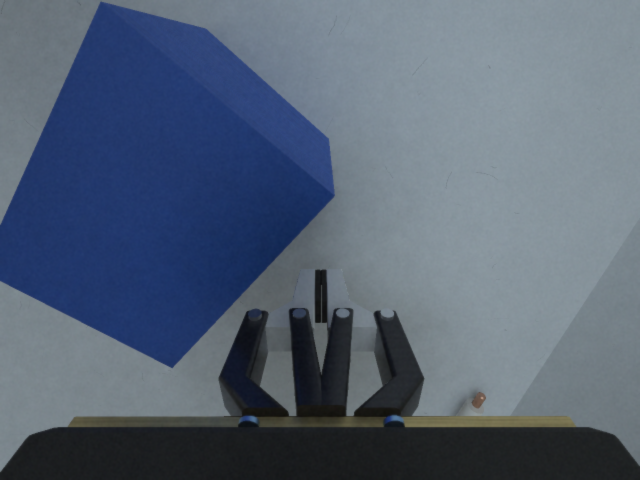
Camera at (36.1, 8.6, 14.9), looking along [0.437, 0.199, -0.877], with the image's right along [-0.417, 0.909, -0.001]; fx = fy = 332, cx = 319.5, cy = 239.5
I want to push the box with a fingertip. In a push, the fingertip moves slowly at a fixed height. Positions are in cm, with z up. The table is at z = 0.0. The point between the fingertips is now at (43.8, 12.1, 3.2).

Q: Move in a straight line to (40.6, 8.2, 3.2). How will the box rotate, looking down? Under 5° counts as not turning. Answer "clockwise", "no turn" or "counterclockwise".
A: counterclockwise
